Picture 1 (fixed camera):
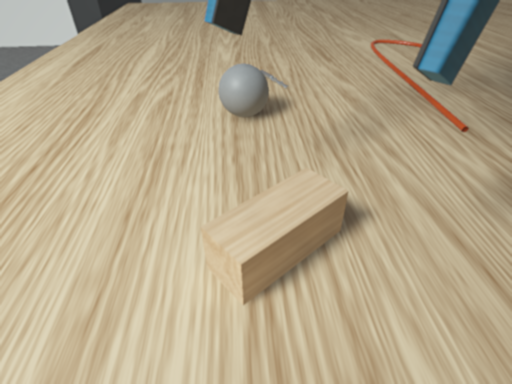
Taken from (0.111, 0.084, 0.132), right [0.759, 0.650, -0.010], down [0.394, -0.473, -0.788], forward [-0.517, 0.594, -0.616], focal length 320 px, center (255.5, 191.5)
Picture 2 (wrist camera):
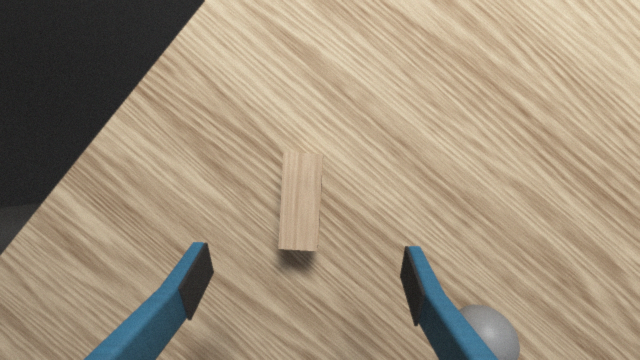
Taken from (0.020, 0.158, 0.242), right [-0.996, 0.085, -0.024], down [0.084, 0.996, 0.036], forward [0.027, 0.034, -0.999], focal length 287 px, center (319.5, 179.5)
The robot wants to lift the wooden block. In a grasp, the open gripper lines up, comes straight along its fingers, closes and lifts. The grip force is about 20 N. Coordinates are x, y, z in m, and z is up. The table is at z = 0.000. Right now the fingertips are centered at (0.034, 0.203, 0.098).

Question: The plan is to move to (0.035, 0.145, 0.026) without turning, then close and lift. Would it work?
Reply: Yes.

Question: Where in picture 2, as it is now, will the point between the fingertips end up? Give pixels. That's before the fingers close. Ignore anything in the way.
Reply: (305, 153)

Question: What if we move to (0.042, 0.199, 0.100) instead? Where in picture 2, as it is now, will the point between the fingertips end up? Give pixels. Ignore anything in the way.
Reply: (289, 255)

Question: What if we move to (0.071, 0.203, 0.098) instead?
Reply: (235, 264)

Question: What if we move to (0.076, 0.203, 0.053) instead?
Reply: (248, 243)

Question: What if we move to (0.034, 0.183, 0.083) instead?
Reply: (304, 216)
